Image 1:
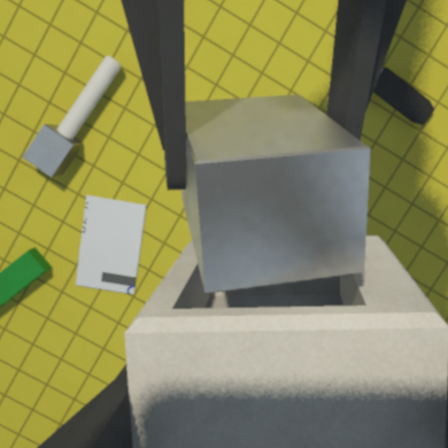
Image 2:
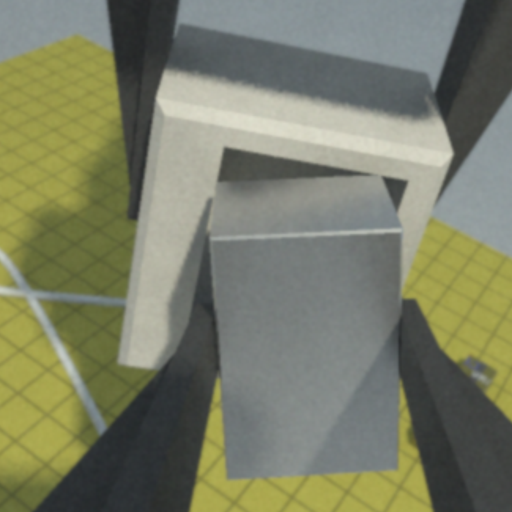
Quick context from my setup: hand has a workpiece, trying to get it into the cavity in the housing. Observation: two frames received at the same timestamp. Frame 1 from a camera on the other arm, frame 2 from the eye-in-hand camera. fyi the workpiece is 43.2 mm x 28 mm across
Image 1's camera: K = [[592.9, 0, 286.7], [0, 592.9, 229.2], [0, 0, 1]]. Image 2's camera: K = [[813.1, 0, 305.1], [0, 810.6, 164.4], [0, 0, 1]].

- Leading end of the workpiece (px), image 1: (261, 233)
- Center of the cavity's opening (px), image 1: (271, 269)
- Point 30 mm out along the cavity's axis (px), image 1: (268, 124)
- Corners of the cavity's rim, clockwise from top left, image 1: (207, 245), (339, 243), (366, 305), (171, 309)
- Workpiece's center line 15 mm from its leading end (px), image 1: (258, 162)
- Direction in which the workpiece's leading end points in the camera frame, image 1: [0.01, 0.91, 0.41]
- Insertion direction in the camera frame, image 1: [0.02, 0.98, 0.20]
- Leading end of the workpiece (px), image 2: (302, 290)
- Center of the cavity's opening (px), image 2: (288, 268)
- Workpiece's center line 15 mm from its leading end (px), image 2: (307, 334)
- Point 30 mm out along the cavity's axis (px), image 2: (287, 390)
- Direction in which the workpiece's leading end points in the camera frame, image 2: [-0.06, -0.34, 0.94]
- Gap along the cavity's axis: 8 mm
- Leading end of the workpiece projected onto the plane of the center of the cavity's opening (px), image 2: (301, 260)
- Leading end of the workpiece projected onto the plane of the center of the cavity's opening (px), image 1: (262, 273)
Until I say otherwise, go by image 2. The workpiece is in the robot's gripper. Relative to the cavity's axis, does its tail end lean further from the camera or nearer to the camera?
Nearer
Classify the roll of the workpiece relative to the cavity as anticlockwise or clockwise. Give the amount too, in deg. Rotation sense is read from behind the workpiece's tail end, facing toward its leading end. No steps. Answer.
14 degrees anticlockwise
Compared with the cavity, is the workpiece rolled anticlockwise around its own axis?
Yes
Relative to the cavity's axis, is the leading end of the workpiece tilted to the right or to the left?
Left
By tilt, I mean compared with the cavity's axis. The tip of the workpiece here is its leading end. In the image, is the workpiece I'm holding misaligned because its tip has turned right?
No
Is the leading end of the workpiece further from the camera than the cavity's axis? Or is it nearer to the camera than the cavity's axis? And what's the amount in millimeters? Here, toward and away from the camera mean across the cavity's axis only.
2 mm nearer
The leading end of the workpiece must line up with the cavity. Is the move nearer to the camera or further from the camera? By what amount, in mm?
2 mm further
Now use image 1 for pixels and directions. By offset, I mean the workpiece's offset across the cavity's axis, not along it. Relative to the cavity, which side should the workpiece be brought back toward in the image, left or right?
Right
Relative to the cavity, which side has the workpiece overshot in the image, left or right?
Left
